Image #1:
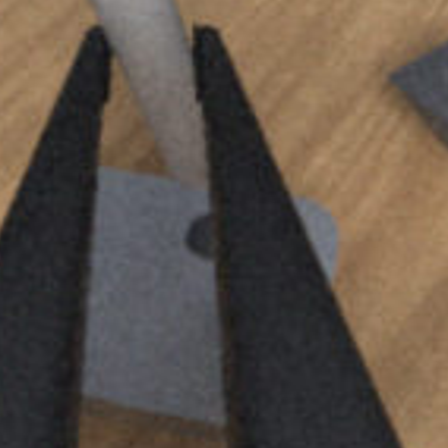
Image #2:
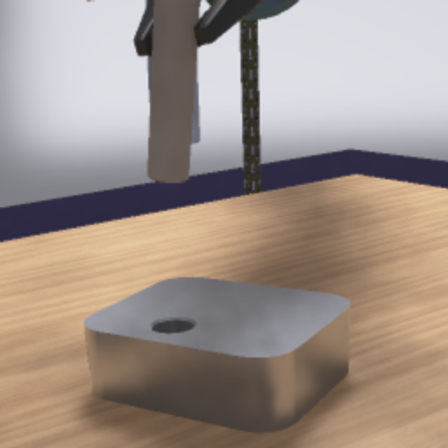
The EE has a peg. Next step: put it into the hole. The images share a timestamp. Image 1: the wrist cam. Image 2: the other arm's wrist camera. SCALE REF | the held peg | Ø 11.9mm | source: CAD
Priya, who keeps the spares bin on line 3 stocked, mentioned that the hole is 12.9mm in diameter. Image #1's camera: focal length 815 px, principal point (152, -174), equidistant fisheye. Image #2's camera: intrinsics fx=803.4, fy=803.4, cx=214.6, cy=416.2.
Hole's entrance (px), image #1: (213, 234)
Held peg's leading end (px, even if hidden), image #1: (201, 164)
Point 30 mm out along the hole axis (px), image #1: (203, 171)
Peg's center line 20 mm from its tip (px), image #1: (176, 106)
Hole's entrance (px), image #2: (172, 325)
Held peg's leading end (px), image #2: (167, 178)
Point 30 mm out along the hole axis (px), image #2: (165, 225)
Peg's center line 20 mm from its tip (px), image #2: (171, 104)
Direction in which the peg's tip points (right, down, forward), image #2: [-0.08, 0.88, 0.47]
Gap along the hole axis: 42 mm
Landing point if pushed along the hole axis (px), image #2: (177, 318)
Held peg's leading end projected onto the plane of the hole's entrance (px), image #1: (215, 255)

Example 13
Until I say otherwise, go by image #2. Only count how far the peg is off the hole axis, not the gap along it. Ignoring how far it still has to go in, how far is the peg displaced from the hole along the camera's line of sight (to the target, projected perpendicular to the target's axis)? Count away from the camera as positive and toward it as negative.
+6 mm

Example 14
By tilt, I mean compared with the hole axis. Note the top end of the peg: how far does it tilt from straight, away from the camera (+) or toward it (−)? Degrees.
-3°

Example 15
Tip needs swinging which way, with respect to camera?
Toward the camera.

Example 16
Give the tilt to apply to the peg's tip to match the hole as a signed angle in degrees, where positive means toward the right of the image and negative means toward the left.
+7°

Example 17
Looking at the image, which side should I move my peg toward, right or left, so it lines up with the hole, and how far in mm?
Left, 2 mm

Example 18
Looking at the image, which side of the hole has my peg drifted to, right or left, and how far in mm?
Right, 2 mm
